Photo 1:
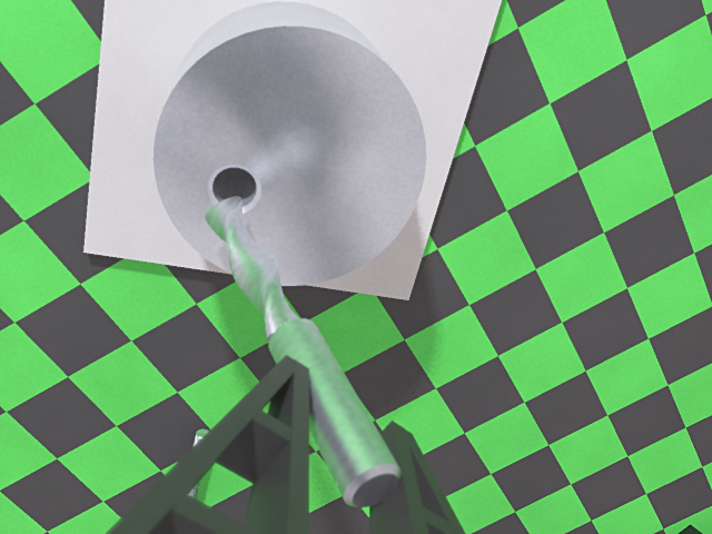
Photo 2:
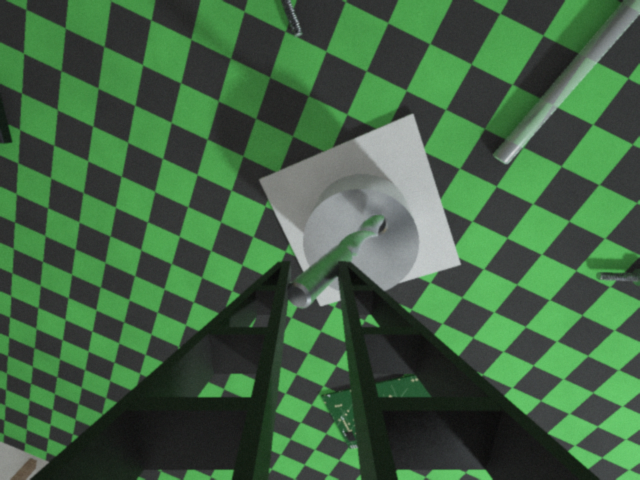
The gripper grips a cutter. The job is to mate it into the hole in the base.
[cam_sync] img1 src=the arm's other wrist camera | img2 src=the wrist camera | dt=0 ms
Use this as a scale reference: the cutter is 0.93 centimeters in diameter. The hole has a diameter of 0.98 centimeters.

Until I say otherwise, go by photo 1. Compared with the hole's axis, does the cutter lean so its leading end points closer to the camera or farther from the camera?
Closer

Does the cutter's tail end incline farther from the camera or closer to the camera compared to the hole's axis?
Farther

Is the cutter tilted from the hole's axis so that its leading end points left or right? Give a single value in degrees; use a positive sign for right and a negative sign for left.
-19

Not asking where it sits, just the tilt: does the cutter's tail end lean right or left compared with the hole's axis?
Right

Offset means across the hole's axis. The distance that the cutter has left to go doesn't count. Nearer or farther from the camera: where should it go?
nearer

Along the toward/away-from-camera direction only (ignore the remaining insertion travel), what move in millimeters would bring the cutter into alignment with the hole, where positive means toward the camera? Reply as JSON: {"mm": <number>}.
{"mm": 3}

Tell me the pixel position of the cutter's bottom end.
[223, 208]

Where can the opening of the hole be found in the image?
[234, 189]

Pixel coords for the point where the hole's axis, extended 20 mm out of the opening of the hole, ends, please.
[232, 226]

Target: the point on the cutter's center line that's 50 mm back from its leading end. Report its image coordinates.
[308, 367]

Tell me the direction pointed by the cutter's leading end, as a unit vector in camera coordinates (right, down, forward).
[-0.42, -0.59, 0.69]

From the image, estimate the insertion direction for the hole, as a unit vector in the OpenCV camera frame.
[-0.13, -0.46, 0.88]

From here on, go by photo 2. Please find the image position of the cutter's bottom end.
[378, 221]

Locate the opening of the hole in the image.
[376, 224]

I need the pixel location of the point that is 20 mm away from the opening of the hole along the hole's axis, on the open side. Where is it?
[377, 239]

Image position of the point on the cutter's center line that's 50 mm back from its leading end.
[333, 263]

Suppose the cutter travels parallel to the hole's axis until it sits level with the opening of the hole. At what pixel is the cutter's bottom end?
[377, 218]

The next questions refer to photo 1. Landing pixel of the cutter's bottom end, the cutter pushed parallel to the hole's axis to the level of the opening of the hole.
[224, 200]
